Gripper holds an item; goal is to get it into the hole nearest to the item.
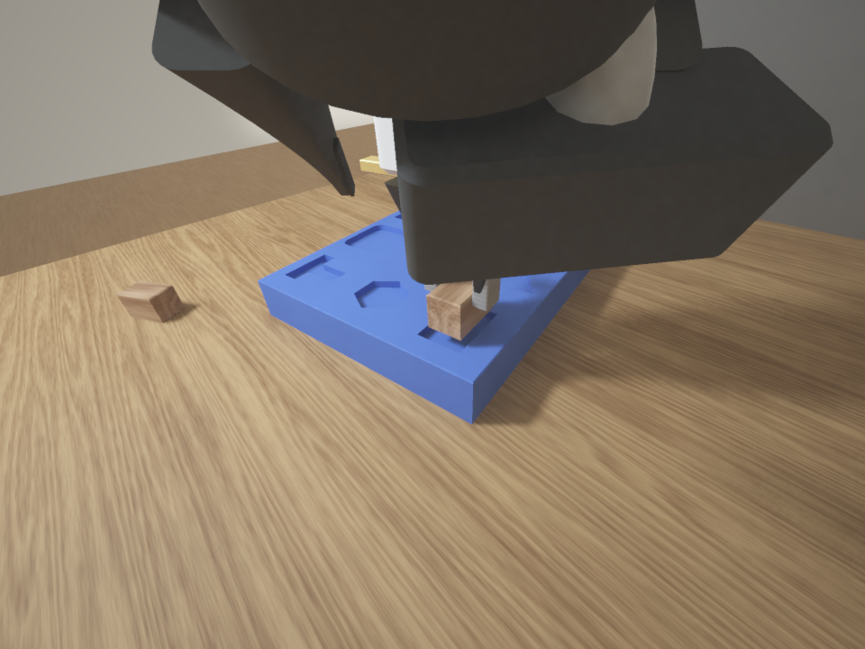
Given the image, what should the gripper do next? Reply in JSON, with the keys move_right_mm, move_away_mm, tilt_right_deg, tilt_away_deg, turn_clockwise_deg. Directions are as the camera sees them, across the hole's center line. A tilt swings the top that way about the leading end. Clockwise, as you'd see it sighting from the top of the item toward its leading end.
{"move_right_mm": -1.6, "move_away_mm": 0.9, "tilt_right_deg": 0, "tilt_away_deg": 0, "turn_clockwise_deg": 0}
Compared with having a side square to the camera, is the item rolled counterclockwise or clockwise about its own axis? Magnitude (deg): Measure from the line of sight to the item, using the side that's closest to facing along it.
Clockwise, 33°
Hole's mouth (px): (458, 324)
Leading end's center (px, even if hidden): (461, 318)
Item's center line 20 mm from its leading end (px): (461, 290)
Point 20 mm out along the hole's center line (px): (458, 296)
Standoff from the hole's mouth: 4.5 mm
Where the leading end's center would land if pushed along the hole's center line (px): (461, 324)
